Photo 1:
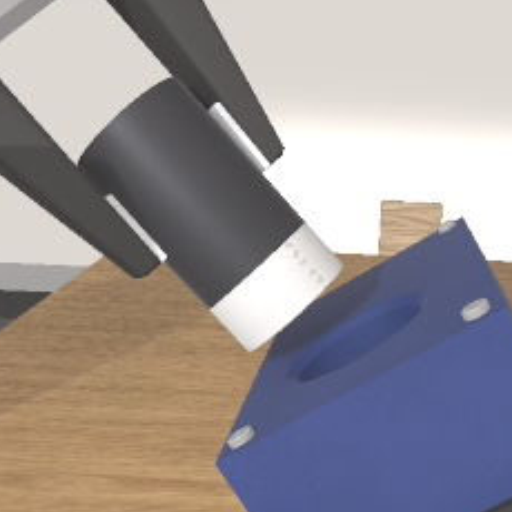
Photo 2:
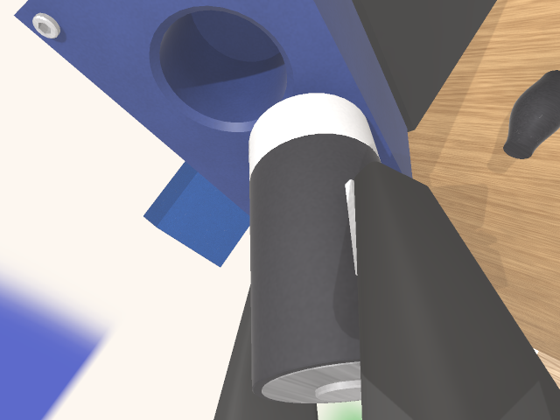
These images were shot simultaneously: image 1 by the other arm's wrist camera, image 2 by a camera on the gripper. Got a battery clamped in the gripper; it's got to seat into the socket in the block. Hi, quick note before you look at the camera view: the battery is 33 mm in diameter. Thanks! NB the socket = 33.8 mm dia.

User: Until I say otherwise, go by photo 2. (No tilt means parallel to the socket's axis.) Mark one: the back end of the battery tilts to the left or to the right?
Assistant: right

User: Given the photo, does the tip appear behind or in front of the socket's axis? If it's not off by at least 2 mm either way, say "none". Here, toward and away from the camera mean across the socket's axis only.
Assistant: Behind

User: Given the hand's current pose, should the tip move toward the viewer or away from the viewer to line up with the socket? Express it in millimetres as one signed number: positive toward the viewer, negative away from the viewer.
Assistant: 8.0

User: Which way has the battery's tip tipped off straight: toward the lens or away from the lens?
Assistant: Away from the lens, by 7°.

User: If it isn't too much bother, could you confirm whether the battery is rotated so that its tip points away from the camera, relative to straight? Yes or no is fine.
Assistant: Yes
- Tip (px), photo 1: [296, 308]
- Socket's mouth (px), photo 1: [355, 336]
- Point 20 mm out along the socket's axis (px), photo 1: [310, 262]
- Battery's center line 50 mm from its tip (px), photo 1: [159, 158]
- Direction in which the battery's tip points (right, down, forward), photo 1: [0.66, 0.72, 0.20]
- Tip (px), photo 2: [308, 144]
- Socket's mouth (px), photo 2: [222, 79]
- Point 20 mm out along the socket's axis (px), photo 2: [205, 134]
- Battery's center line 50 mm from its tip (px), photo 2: [338, 323]
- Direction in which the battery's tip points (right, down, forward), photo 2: [-0.06, -0.79, 0.61]
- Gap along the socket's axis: 8.4 mm
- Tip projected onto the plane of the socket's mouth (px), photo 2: [311, 122]
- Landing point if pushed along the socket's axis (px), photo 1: [313, 336]
